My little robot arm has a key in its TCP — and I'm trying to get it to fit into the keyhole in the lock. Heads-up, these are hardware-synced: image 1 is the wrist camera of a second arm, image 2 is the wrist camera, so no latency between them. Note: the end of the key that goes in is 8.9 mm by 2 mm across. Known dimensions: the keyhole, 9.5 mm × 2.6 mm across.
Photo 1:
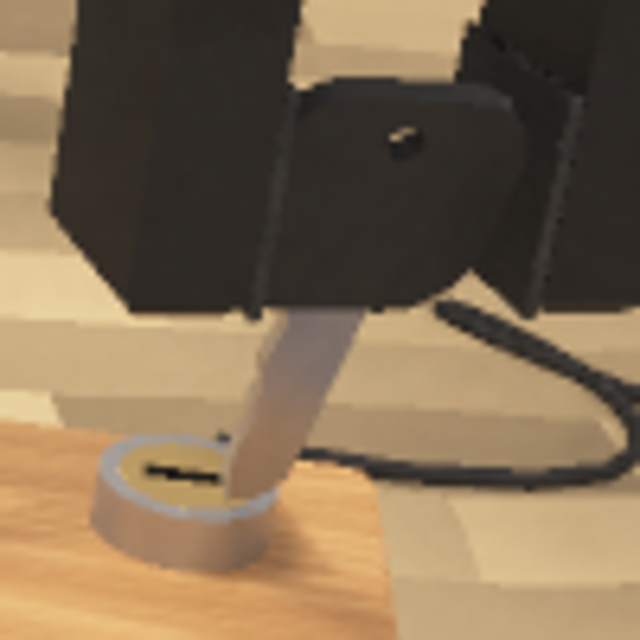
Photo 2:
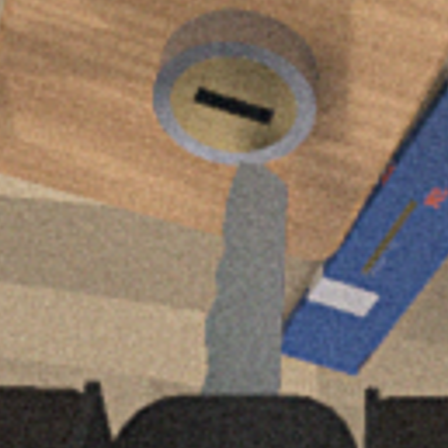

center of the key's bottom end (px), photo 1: (235, 493)
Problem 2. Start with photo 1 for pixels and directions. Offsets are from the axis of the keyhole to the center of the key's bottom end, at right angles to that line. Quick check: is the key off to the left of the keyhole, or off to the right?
It's off to the right.
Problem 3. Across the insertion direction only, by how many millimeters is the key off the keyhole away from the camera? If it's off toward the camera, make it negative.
-6.1 mm
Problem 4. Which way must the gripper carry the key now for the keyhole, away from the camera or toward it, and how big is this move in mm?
Away from the camera, 6.1 mm.
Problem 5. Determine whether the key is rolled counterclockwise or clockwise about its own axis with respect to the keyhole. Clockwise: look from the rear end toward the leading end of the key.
counterclockwise
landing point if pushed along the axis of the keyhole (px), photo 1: (232, 510)
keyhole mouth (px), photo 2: (234, 106)
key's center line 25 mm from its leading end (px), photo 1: (314, 322)
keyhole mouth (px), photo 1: (189, 476)
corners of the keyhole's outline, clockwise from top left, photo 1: (144, 464), (233, 476), (233, 488), (144, 475)
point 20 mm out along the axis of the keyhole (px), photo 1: (219, 303)
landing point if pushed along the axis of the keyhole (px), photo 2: (253, 154)
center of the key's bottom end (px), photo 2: (251, 166)
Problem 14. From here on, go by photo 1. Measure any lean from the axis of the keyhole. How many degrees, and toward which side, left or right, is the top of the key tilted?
10 degrees, right
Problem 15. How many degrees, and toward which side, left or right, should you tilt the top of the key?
10 degrees, left
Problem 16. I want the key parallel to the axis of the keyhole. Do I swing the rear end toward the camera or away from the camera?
away
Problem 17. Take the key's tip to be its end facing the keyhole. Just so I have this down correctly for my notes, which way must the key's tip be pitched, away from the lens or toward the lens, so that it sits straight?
Toward
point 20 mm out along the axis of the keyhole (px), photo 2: (211, 230)
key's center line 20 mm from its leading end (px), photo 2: (242, 325)
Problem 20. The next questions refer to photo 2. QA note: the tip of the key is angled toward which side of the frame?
Left
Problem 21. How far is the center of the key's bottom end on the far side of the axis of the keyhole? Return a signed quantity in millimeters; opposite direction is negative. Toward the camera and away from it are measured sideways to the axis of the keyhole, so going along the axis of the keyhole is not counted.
7.3
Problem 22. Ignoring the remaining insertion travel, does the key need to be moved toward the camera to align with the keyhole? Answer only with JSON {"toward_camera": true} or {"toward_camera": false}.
{"toward_camera": true}
